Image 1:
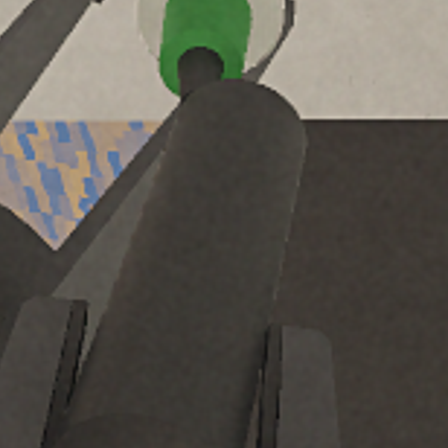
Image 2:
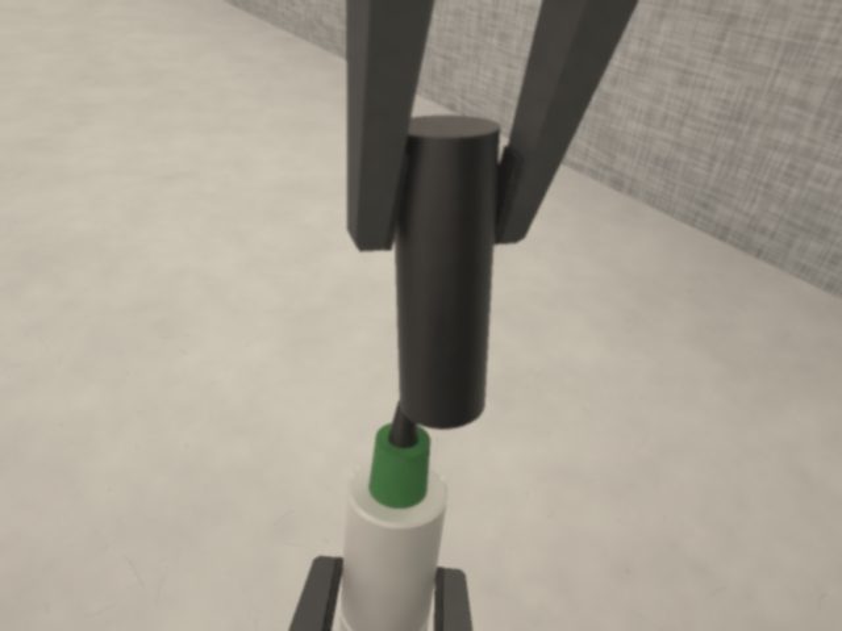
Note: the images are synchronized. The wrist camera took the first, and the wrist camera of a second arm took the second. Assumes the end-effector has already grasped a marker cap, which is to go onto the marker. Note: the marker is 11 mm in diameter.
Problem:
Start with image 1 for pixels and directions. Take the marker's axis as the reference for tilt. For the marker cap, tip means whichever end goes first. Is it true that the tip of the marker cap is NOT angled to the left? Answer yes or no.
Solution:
yes

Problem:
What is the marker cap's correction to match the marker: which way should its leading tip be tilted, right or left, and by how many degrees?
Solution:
Left, 6.6 degrees

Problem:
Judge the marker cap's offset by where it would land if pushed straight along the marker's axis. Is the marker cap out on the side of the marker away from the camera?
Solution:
Yes

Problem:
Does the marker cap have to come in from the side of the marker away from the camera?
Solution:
Yes

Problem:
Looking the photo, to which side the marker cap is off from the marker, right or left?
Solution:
Right

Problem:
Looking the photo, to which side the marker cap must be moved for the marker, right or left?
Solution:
Left
